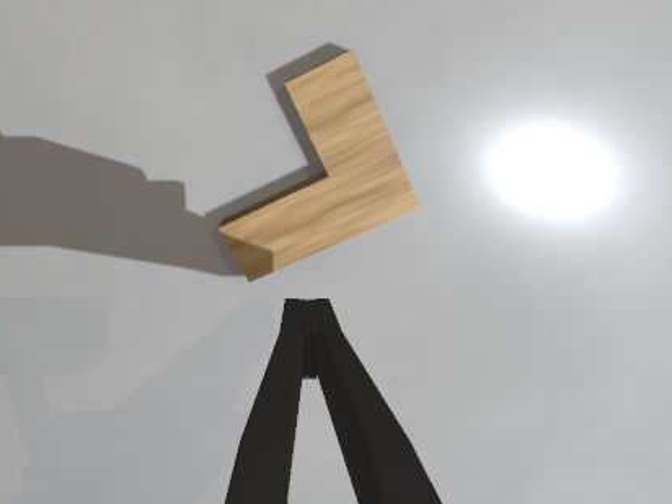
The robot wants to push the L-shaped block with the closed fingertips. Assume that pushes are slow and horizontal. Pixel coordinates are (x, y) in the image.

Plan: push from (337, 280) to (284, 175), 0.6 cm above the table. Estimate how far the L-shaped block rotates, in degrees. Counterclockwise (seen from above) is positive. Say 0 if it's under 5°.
-39

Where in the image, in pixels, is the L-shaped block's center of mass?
(324, 180)
